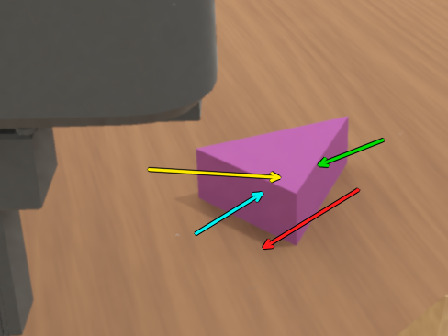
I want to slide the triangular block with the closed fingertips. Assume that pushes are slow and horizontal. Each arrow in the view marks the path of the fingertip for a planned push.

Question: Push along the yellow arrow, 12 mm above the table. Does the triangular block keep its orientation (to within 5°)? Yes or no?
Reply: No
